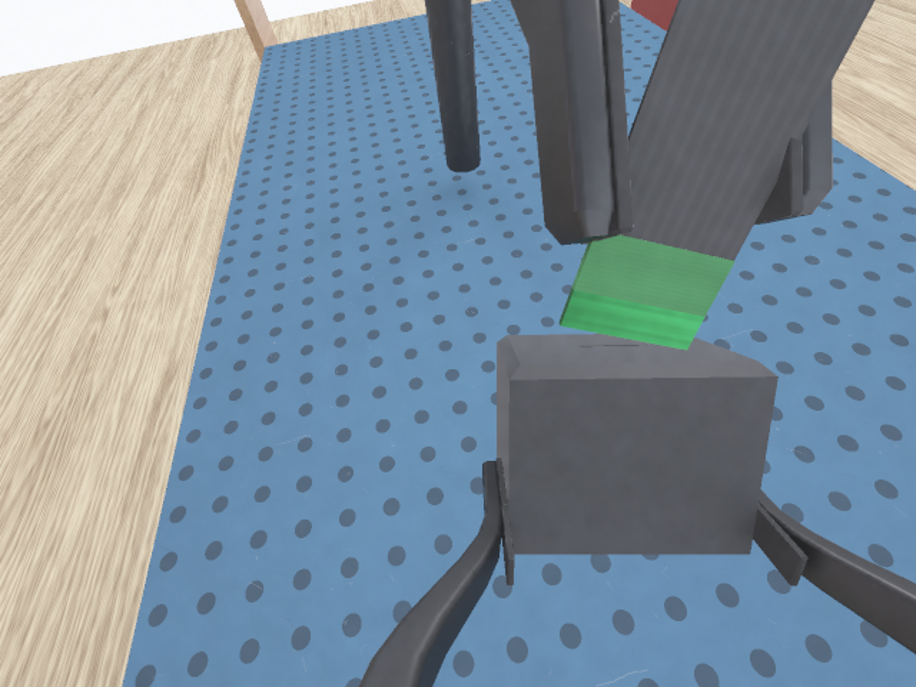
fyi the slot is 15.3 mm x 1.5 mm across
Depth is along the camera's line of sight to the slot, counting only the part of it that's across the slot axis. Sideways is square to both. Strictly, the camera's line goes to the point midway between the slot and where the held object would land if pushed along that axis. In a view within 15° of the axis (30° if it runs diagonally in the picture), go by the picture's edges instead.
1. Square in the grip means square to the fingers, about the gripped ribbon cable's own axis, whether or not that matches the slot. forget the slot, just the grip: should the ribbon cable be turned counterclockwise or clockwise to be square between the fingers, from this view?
counterclockwise
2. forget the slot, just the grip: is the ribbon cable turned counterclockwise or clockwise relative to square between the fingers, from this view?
clockwise
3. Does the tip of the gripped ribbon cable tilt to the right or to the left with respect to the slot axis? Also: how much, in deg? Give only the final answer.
Left, 18°
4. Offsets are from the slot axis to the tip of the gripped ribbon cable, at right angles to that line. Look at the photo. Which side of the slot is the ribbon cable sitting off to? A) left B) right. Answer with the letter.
B
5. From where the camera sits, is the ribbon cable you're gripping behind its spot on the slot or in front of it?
In front
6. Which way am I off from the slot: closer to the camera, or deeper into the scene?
Closer to the camera.
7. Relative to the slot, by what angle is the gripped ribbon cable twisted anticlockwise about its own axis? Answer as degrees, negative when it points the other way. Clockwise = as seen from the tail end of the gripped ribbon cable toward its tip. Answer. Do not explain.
6
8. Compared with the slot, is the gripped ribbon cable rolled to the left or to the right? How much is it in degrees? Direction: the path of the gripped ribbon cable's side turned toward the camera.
Right, 6°
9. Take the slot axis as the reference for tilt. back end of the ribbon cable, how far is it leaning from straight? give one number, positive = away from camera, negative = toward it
-8°
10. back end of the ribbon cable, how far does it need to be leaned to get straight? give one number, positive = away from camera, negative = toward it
+8°
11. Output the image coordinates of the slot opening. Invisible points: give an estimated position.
[613, 345]
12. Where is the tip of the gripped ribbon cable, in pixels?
[623, 336]
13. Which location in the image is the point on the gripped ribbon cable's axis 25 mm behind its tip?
[749, 60]
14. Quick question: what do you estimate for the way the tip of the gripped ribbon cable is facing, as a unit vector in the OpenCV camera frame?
[-0.22, 0.87, 0.44]
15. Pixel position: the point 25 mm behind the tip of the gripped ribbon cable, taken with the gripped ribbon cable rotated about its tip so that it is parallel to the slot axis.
[642, 73]
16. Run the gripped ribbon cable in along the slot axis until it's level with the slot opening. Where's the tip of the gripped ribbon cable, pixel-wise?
[615, 450]
